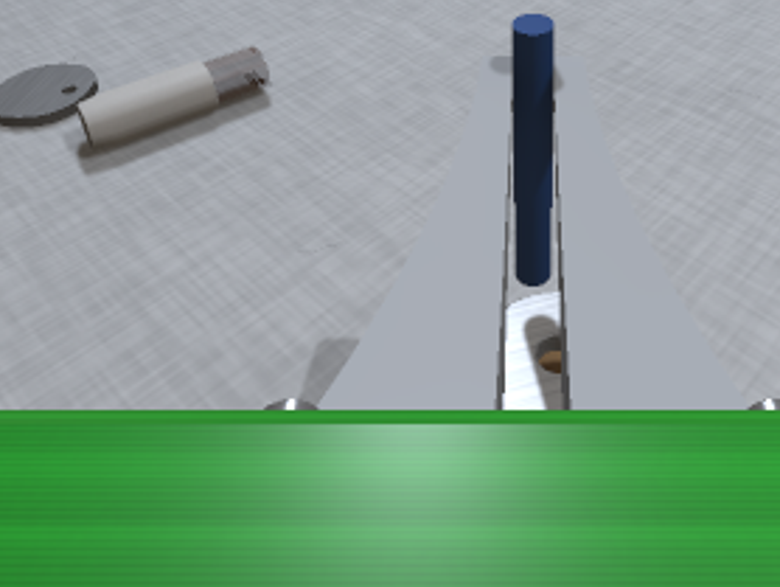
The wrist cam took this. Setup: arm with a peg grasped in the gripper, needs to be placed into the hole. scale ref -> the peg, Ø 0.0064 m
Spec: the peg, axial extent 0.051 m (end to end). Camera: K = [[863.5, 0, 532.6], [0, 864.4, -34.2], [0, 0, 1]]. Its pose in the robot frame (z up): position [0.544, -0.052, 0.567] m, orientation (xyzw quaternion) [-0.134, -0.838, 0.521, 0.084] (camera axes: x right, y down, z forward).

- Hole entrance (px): (558, 352)
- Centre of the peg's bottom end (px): (533, 272)
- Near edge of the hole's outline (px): (558, 371)
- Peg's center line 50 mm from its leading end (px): (533, 29)
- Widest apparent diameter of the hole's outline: 45 px
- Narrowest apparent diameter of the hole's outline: 37 px
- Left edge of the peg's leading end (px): (515, 272)
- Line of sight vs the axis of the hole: 40°
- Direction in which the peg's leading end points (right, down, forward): [0.00, 0.90, 0.44]
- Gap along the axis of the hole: 7.8 mm
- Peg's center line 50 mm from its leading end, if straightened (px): (533, 29)
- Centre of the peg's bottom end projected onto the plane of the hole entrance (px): (533, 304)
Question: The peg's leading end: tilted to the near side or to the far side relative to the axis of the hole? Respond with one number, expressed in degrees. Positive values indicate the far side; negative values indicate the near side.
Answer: 0
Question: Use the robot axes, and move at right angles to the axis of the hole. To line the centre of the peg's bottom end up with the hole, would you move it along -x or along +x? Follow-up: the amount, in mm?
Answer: -x, 0.9 mm
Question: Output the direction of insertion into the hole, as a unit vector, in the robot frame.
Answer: [0.00, 0.00, -1.00]
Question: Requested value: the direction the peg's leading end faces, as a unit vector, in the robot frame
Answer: [0.00, 0.00, -1.00]
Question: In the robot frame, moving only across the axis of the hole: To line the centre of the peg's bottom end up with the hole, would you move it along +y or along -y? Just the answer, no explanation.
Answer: +y
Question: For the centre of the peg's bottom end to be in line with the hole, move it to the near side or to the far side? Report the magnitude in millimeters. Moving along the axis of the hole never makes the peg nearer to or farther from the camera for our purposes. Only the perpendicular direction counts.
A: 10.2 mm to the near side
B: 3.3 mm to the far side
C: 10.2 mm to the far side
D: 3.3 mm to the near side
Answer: A
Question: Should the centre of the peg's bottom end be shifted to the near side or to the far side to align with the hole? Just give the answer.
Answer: Near side
